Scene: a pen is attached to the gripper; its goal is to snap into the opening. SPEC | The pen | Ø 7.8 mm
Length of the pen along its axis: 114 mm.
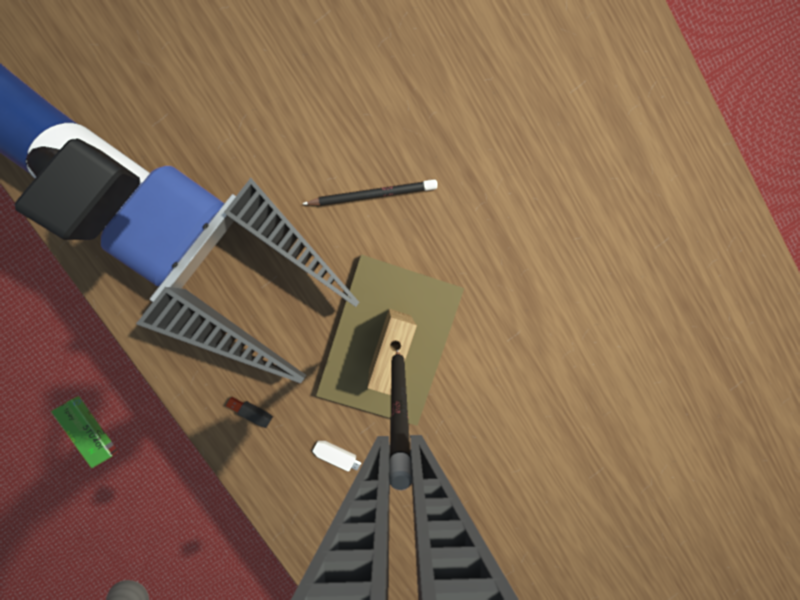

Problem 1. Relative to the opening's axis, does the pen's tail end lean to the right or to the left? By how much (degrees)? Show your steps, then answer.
Leading end at (397, 350)
50 mm back along its center line: (398, 390)
If it were straight, that would be at (402, 374)
The difference has a component of 4.1 px to the left
At about 2.03 px/mm, that's 4.1 / 2.03 = 2.0 mm
Its tail end leans asin(2.0 / 50) = 2° that way, so its leading end points to the right
So: left, 2°

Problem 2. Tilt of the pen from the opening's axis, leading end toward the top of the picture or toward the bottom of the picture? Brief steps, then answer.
Leading end at (397, 350)
50 mm back along its center line: (398, 390)
If it were straight, that would be at (402, 374)
The difference has a component of 15.6 px toward the bottom of the picture
At about 1.98 px/mm, that's 15.6 / 1.98 = 7.9 mm
Its tail end leans asin(7.9 / 50) = 9° that way, so its leading end points toward the top of the picture
So: up

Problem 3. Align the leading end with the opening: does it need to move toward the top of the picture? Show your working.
Leading end at (397, 350), opening at (395, 345)
Gap along the axis ≈ 42.3 mm
Pushed straight in, it lands at (394, 337)
Its miss has a component of 8.8 px toward the top of the picture
Scale that way ≈ 1.35 px/mm
Offset = 8.8 / 1.35 = 6.5 mm
So: no

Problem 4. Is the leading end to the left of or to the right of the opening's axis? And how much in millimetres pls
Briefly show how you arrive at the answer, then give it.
Leading end at (397, 350), opening at (395, 345)
Gap along the axis ≈ 42.3 mm
Pushed straight in, it lands at (394, 337)
Its miss has a component of 0.8 px to the left
Scale that way ≈ 1.37 px/mm
Offset = 0.8 / 1.37 = 0.6 mm
So: left, 0.6 mm

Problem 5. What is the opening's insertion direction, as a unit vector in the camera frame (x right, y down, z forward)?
[-0.05, -0.10, 0.99]
